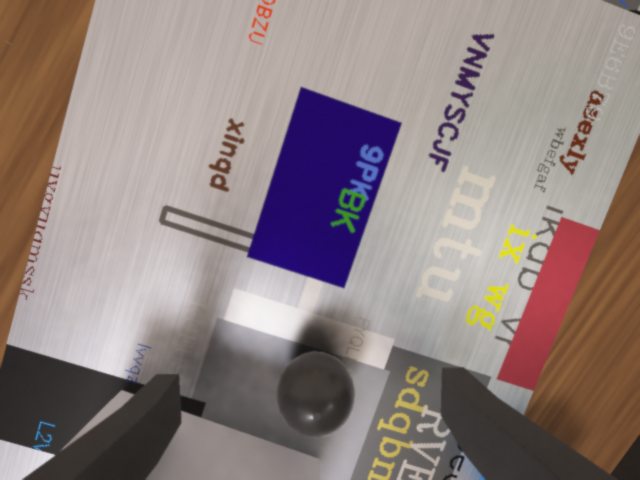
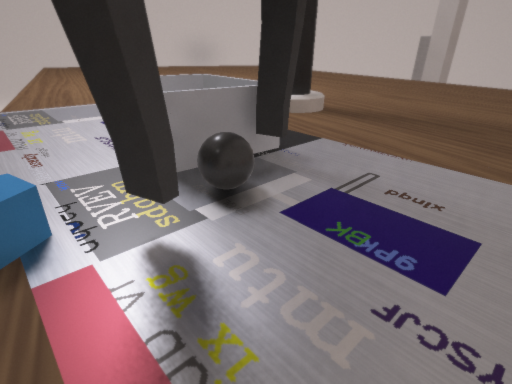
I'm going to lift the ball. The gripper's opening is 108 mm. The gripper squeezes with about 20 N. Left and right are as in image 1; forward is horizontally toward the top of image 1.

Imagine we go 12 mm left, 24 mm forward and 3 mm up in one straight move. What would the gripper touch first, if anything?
Nothing
